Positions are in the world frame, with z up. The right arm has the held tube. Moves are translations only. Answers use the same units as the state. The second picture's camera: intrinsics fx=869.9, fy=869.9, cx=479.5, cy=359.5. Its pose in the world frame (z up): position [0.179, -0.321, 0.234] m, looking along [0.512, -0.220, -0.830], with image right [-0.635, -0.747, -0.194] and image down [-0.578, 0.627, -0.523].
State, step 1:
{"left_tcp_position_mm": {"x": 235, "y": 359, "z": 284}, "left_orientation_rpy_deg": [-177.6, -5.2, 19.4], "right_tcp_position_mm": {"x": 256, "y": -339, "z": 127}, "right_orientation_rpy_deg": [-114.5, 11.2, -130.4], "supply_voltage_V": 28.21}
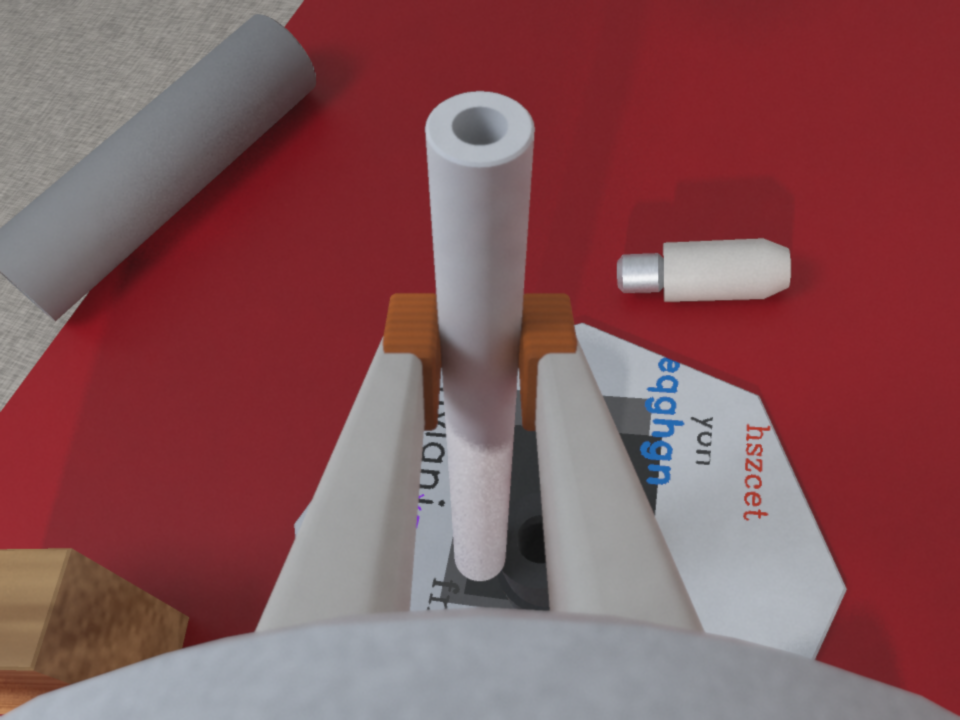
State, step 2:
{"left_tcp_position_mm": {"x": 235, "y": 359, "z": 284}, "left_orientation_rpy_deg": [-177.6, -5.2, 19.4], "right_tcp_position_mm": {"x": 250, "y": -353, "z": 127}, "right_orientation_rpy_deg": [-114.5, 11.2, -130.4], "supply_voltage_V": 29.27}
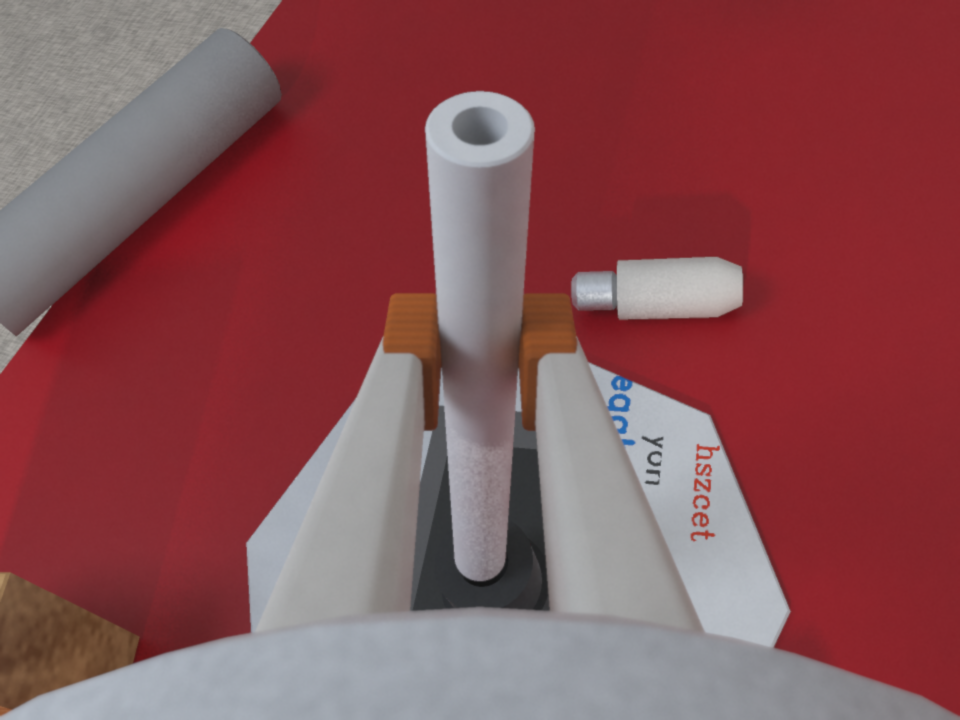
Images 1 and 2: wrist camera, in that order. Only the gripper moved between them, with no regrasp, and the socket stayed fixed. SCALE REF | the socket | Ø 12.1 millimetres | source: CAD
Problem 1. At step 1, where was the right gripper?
{"x": 256, "y": -339, "z": 127}
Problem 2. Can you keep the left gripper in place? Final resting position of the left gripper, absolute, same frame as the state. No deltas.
{"x": 235, "y": 359, "z": 284}
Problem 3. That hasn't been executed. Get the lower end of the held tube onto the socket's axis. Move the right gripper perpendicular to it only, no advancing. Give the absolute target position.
{"x": 250, "y": -353, "z": 127}
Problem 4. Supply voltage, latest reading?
29.27 V
